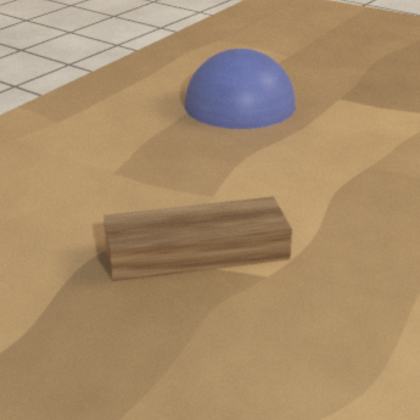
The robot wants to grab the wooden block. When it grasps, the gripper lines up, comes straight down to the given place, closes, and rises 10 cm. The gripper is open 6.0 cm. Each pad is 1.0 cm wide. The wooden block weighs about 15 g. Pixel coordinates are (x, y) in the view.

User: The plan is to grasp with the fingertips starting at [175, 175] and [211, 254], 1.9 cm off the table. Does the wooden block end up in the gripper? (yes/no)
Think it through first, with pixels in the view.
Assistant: Way in: clear.
Between the pads: nothing. They close 0.5 cm short of it.
Answer: no
